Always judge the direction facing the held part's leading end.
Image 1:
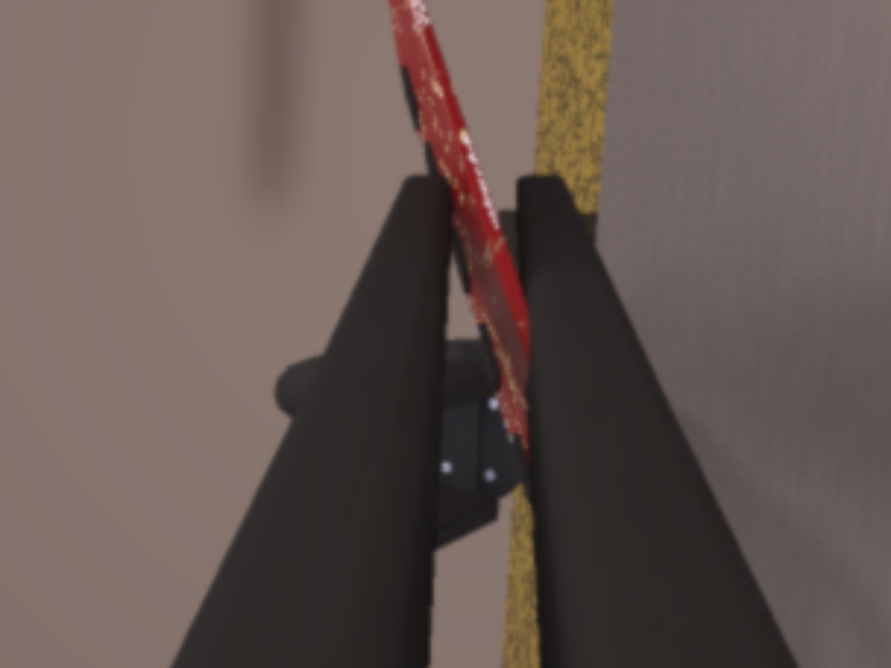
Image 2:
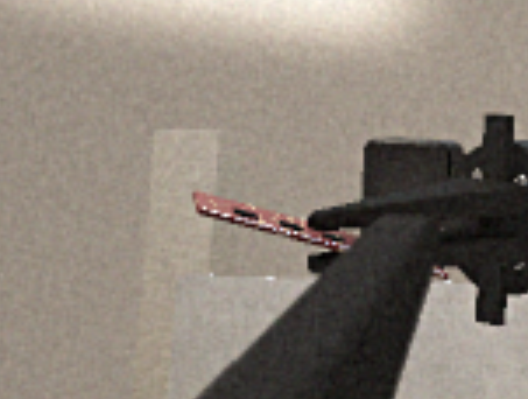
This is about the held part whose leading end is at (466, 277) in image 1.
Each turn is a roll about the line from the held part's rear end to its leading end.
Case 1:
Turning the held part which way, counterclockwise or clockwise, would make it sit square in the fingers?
counterclockwise
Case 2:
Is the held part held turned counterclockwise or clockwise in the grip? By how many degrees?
17° clockwise
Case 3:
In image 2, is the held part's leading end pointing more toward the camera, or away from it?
toward
